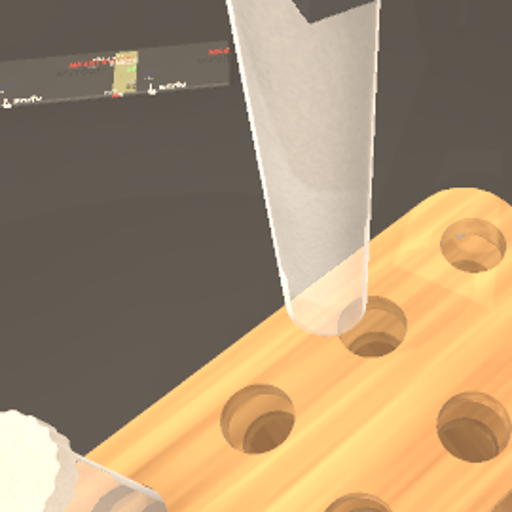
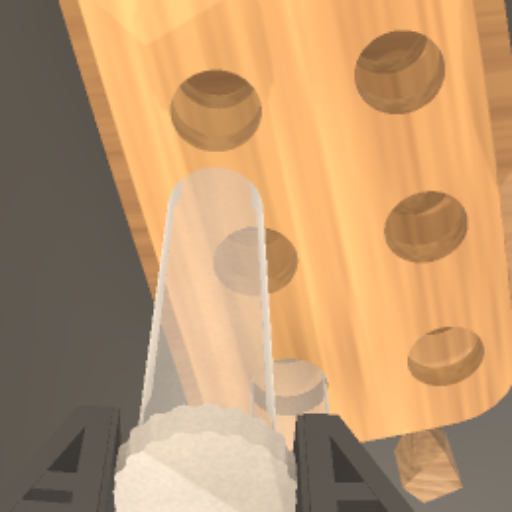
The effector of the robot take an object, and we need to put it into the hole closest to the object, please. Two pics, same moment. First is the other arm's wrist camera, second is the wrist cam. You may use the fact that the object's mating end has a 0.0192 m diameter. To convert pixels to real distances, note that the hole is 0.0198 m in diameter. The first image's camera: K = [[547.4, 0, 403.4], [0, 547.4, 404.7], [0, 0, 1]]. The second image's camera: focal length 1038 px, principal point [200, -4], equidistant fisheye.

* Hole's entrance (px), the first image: [372, 326]
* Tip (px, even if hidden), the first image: [326, 303]
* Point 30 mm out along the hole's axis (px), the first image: [364, 262]
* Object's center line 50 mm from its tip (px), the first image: [313, 125]
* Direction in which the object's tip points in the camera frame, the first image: [-0.09, 0.39, 0.92]
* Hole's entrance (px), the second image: [216, 111]
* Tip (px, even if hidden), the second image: [215, 208]
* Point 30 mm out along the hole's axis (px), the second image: [213, 181]
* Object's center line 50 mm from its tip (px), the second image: [210, 343]
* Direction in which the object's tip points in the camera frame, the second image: [0.03, -0.24, 0.97]
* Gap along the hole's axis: 21.5 mm
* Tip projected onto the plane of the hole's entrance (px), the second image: [217, 157]
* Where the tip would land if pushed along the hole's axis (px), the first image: [337, 344]
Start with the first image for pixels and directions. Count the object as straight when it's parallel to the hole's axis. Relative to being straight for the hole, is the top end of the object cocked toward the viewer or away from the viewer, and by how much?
Away from the viewer, 2°
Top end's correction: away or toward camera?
toward
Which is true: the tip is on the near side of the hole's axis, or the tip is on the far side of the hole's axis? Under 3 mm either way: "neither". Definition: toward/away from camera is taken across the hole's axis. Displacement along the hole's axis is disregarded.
Near side
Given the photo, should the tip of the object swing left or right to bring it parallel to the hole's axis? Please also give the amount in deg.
Right, 6°
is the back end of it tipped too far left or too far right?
right
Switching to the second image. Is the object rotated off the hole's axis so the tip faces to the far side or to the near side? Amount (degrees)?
Far side, 6°
